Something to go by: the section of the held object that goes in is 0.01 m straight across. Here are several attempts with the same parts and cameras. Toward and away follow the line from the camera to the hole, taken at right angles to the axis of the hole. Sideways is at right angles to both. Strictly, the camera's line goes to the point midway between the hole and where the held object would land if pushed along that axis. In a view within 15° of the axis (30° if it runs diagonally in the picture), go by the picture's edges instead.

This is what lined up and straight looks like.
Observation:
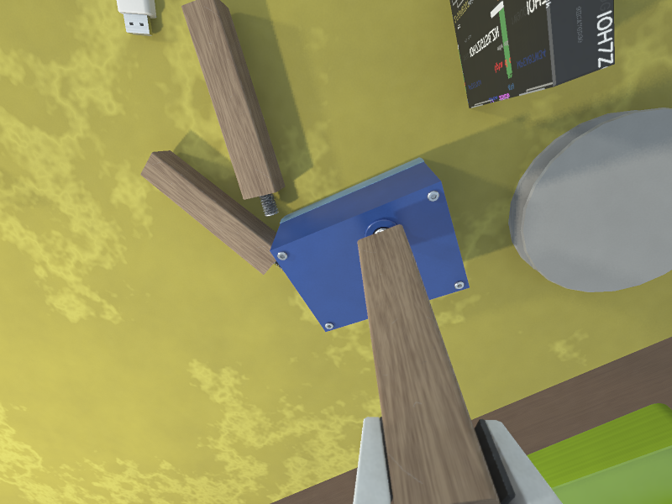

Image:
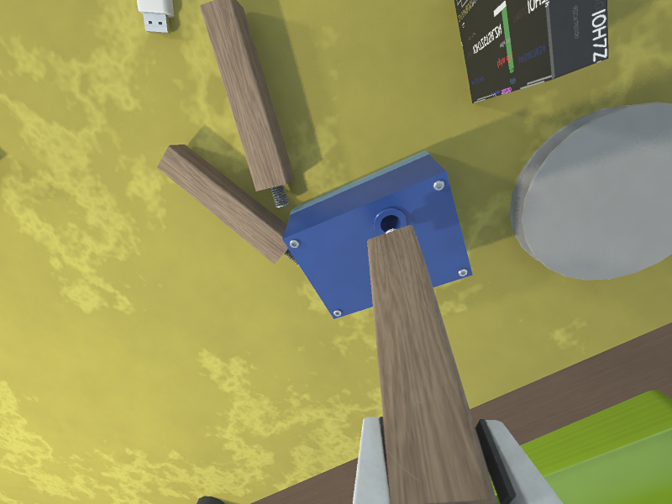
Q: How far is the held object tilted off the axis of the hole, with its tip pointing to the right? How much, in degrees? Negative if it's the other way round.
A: 3
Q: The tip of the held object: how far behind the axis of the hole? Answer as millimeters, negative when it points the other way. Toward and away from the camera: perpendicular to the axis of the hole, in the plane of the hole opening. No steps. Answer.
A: 1.7
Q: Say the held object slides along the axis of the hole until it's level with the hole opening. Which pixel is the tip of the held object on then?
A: [390, 227]
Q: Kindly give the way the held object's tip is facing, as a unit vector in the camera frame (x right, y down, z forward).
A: [0.08, -0.54, 0.84]

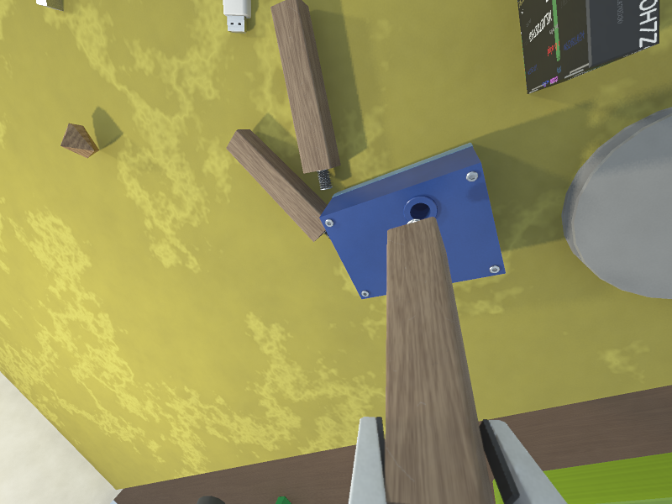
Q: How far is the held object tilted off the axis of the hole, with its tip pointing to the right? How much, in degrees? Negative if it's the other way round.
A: -4
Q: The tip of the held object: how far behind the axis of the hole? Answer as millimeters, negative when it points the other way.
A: -2.0
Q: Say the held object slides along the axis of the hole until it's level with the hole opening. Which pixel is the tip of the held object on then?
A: [416, 208]
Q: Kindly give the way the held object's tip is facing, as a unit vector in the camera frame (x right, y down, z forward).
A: [0.18, -0.59, 0.79]

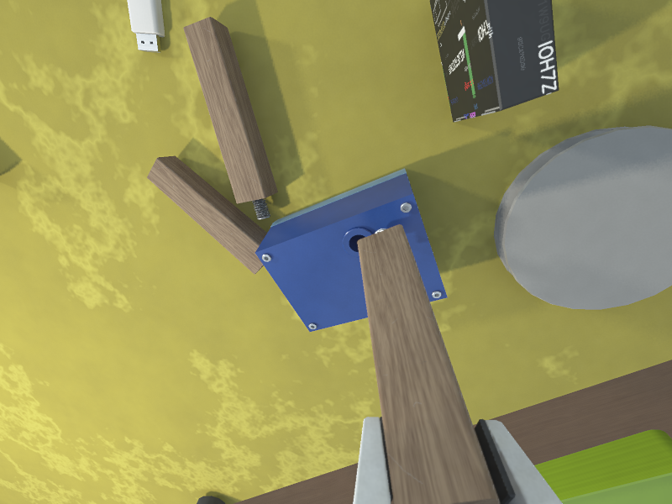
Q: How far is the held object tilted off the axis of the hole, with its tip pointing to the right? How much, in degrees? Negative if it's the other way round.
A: -5
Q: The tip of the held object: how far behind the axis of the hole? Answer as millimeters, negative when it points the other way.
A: -6.2
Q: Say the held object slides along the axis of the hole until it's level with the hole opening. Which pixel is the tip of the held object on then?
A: [382, 233]
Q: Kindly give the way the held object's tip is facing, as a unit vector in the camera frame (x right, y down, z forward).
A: [0.02, -0.54, 0.84]

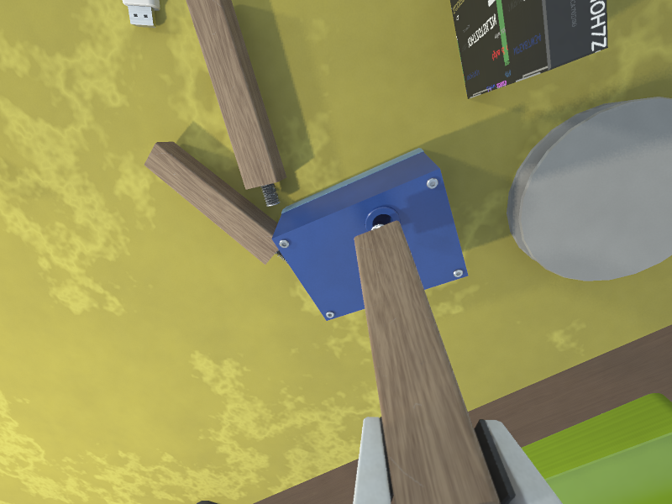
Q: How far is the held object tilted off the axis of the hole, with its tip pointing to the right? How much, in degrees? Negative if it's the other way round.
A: -1
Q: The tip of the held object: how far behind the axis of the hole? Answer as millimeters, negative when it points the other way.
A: 1.1
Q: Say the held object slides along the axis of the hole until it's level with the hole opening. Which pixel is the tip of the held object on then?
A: [378, 226]
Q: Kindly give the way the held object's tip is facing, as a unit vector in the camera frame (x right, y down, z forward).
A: [0.00, -0.57, 0.82]

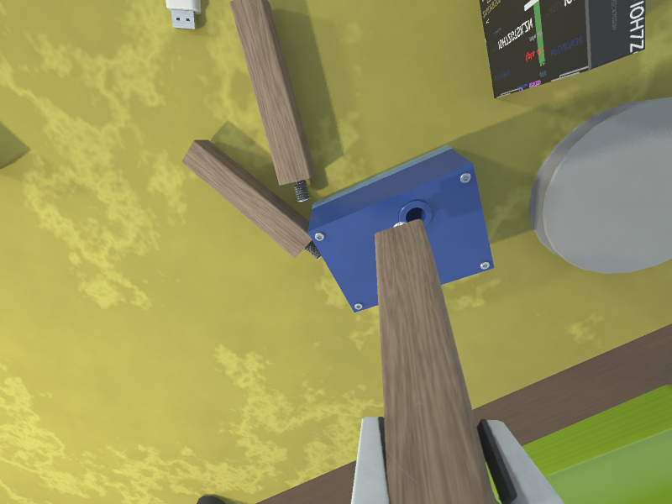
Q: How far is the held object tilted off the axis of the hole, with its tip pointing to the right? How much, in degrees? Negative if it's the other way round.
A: 6
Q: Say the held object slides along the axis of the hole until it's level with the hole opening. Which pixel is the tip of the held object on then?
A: [396, 216]
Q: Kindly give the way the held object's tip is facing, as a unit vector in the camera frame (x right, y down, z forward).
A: [0.11, -0.58, 0.81]

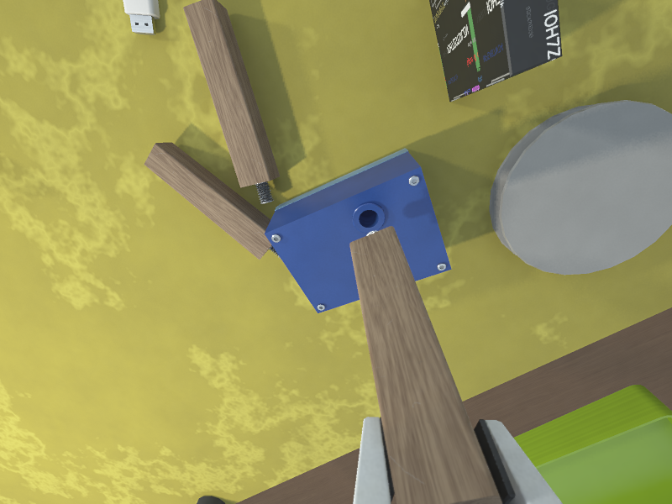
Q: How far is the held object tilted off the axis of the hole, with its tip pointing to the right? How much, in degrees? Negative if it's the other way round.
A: -2
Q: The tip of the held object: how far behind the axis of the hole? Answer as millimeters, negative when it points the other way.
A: 4.0
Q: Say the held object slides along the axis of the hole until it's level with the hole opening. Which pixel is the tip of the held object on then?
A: [371, 224]
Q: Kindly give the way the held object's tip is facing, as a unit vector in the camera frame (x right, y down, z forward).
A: [-0.02, -0.53, 0.85]

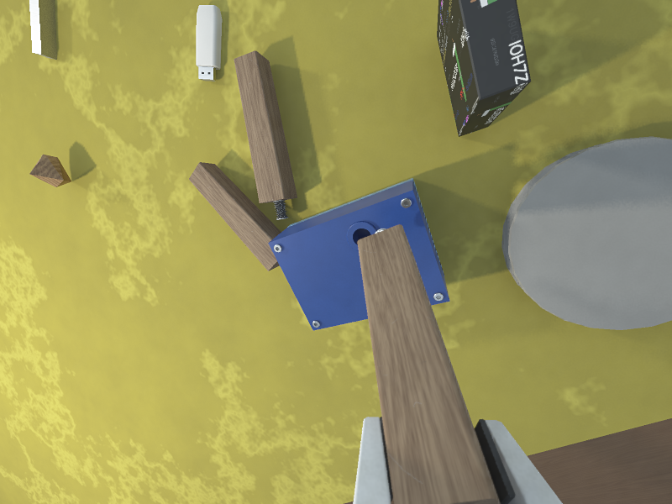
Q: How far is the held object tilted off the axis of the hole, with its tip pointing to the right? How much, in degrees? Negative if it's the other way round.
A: -14
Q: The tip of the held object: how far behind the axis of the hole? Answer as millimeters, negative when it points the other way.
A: -10.0
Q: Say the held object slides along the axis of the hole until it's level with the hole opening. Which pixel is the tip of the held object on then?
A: [384, 228]
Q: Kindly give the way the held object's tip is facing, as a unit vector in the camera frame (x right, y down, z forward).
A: [0.02, -0.54, 0.84]
